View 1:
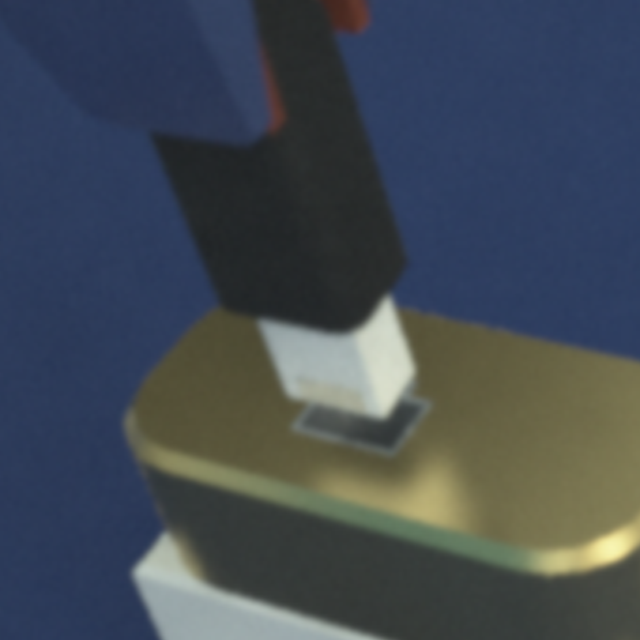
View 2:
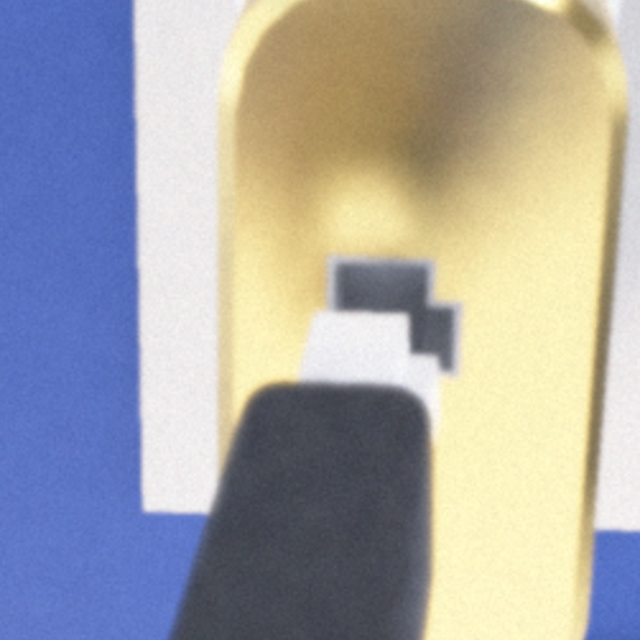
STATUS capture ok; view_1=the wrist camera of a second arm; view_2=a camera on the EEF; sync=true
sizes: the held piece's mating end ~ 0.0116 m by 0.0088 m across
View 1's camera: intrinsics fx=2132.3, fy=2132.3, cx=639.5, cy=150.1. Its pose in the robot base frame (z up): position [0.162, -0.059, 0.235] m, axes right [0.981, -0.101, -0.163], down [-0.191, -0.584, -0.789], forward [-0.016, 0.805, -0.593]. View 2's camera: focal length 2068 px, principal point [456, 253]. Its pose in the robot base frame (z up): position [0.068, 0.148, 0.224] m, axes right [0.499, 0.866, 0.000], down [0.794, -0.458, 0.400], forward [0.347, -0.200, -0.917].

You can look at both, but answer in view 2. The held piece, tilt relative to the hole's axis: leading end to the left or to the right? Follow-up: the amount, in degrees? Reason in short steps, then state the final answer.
Leading end at [363, 383]
30 mm back along its center line: [311, 625]
If it were straight, that would be at [342, 613]
The difference has a component of 29.8 px to the left
At about 16.67 px/mm, that's 29.8 / 16.67 = 1.8 mm
Its back end leans asin(1.8 / 30) = 3° that way, so its leading end points to the right
Answer: Right, 3 degrees
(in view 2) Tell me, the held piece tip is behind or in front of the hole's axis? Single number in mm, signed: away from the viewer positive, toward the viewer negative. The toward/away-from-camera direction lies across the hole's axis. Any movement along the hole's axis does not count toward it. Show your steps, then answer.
View 2: leading end at [363, 383], hole at [379, 336]
View 1: leading end at [352, 385], hole at [361, 416]
Let g be the gap along the axis, d the offset away from view 2's camera, and s the offset to the right in view 2
s ≈ -0.9 mm
In view 2 it looks 3.5 mm out along the axis: 0.44 g + 0.9 d + 0.01 s = 3.5
In view 1 it looks 3.3 mm out along the axis: 0.75 g - 0.49 d + 0.44 s = 3.3
Solving: g = 5.7 mm, d = 1.1 mm
Answer: 1.1
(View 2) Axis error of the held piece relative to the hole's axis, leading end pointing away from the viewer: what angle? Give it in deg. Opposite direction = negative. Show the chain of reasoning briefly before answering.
Leading end at [363, 383]
30 mm back along its center line: [311, 625]
If it were straight, that would be at [342, 613]
The difference has a component of 15.1 px away from the viewer
At about 14.13 px/mm, that's 15.1 / 14.13 = 1.1 mm
Its back end leans asin(1.1 / 30) = 2° that way, so its leading end points toward the viewer
Answer: -2
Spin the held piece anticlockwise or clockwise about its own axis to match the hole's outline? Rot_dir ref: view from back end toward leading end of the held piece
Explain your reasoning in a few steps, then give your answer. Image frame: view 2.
Across its leading end, its midline runs from [303, 381] to [423, 385]
Matched to the hole, that would run from [303, 379] to [423, 387]
So it's rolled about 3° anticlockwise
Answer: Clockwise
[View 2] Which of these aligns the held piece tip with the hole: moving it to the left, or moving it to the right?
Right
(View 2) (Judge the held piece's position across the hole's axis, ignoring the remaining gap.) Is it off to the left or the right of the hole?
left
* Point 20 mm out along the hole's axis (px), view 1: [313, 273]
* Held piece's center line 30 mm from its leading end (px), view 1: [273, 171]
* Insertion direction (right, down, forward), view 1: [0.16, 0.79, 0.59]
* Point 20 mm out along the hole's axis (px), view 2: [369, 468]
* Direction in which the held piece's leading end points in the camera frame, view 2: [0.06, -0.43, 0.90]
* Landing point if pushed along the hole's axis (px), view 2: [366, 348]
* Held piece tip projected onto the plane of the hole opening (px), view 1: [365, 424]
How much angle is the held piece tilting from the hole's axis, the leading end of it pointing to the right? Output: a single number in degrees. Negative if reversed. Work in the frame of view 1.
1
